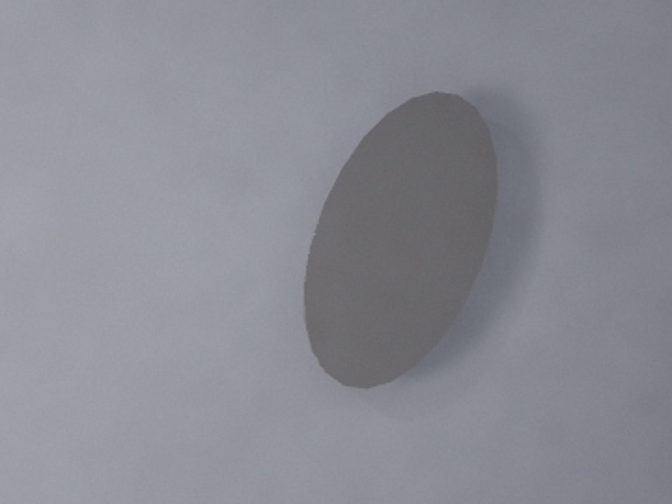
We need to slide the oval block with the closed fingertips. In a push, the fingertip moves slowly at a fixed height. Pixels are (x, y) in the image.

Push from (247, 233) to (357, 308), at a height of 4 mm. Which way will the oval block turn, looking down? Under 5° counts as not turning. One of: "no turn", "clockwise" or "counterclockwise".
counterclockwise
